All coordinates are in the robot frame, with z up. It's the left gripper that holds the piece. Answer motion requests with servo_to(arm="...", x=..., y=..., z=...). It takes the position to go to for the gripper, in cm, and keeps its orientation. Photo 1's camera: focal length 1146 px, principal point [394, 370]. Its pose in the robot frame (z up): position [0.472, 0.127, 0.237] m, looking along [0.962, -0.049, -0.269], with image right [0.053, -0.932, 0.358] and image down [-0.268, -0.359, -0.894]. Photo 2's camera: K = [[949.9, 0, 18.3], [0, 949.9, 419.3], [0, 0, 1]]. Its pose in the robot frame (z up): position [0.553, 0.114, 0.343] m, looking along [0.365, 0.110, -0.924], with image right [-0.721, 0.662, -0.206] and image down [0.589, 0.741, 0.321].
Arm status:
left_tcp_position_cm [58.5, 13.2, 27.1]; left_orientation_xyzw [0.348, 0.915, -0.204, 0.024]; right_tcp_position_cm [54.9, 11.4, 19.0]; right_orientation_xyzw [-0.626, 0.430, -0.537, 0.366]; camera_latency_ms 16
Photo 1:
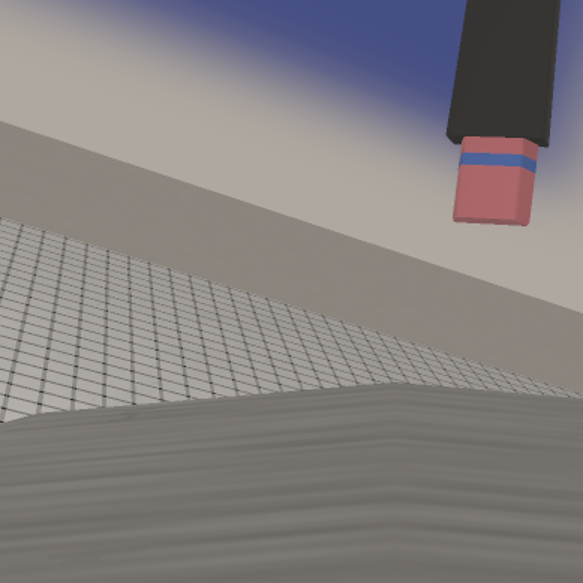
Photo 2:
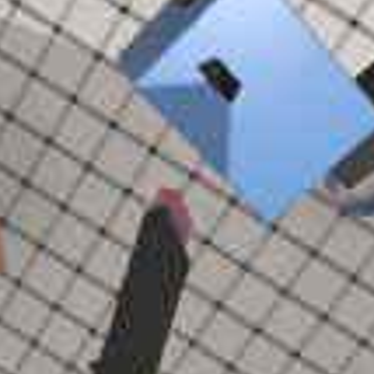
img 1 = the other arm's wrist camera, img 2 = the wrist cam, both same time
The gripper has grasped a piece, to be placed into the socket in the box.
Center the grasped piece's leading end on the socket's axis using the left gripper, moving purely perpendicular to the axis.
servo_to(arm="left", x=57.2, y=13.2, z=27.1)
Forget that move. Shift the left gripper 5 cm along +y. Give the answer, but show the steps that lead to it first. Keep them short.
Now at [58.5, 13.2, 27.1]
Move by [0.0, 5.0, 0.0]
x: 58.5 + 0.0 = 58.5
y: 13.2 + 5.0 = 18.2
z: 27.1 + 0.0 = 27.1
Answer: servo_to(arm="left", x=58.5, y=18.2, z=27.1)
